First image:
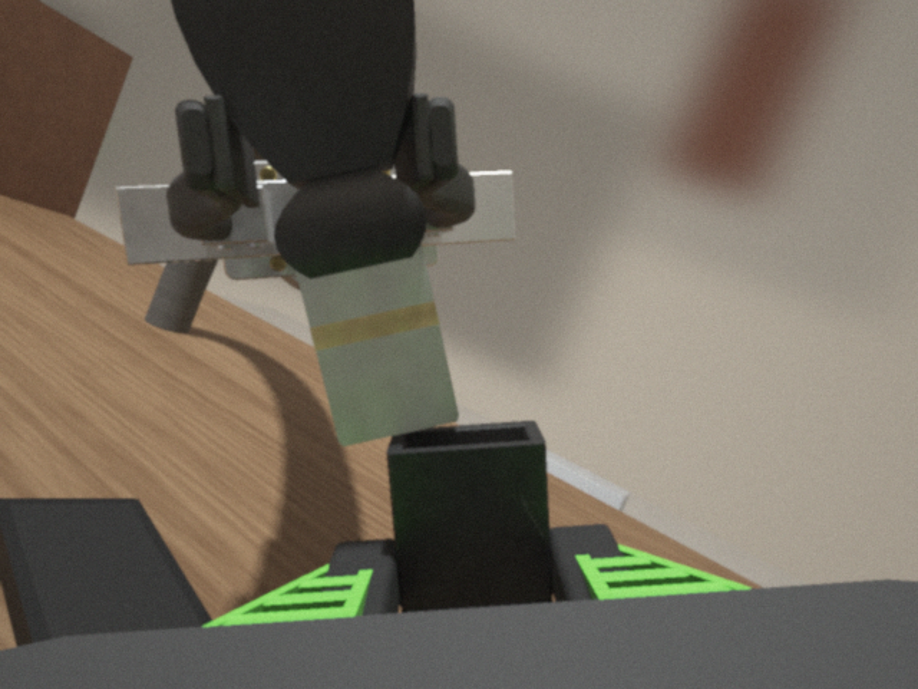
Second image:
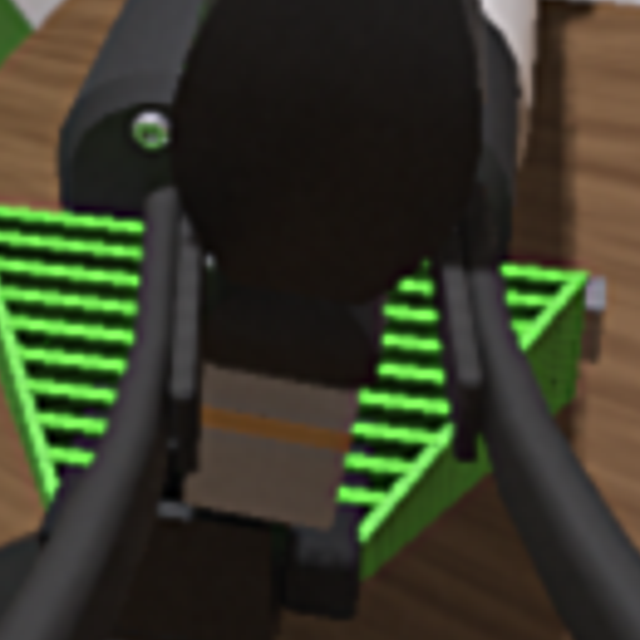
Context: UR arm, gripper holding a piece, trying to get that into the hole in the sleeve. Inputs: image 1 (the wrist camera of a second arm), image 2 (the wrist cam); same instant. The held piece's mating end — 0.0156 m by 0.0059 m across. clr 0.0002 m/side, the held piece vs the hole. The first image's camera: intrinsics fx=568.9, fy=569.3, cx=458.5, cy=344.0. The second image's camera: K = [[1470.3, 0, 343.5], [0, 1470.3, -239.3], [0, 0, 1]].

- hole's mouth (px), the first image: [465, 436]
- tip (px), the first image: [401, 427]
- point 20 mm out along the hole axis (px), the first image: [454, 281]
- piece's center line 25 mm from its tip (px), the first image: [357, 240]
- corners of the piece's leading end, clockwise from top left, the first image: [349, 433], [455, 410], [457, 421], [343, 446]
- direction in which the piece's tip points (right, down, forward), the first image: [0.21, 0.97, 0.15]
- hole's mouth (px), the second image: [187, 475]
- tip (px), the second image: [260, 492]
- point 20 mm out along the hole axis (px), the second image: [178, 343]
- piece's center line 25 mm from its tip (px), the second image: [289, 329]
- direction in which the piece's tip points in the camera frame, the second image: [-0.14, 0.87, 0.48]
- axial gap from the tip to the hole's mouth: 1 mm
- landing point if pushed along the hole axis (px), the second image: [261, 499]
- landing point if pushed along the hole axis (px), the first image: [402, 436]

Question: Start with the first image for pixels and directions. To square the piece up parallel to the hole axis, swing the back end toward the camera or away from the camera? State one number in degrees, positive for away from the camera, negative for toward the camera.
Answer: -0.7

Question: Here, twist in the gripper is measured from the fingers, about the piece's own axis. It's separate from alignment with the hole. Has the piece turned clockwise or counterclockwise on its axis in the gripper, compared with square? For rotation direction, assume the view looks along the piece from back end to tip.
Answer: clockwise

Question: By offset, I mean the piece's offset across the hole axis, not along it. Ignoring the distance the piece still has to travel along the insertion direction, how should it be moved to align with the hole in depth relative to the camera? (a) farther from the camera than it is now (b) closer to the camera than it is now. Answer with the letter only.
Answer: b

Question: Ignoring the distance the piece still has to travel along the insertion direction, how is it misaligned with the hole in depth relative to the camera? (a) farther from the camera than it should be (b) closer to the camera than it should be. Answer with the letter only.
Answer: a
